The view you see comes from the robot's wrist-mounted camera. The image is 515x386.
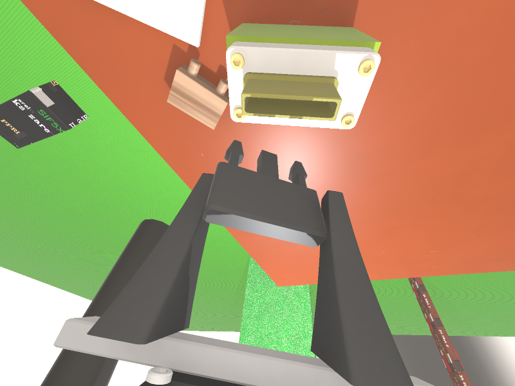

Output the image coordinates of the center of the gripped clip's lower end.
[267, 156]
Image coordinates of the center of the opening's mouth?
[289, 107]
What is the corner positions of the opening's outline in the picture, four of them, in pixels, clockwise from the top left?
[244, 96], [338, 102], [333, 118], [244, 112]
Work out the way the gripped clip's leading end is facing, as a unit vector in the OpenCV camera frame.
[0.03, -0.70, 0.71]
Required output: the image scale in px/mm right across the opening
2.4
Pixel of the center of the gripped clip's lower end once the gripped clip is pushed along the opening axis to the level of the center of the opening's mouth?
[268, 146]
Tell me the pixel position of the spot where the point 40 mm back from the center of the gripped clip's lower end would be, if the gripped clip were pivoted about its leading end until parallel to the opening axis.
[258, 229]
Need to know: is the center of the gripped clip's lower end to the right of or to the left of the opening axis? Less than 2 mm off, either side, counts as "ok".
Left
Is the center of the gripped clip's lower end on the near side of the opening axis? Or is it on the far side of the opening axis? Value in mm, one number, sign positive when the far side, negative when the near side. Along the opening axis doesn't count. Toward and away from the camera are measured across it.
18.7
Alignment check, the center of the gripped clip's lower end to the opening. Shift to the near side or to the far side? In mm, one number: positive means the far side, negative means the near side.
-18.7
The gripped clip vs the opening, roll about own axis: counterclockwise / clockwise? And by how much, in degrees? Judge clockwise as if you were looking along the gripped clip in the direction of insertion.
Clockwise, 19°
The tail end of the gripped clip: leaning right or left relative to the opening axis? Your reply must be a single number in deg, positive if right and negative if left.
4
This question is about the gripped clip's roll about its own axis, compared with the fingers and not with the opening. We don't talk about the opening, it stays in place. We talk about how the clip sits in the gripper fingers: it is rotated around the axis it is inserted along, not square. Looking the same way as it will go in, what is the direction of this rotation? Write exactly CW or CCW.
CW
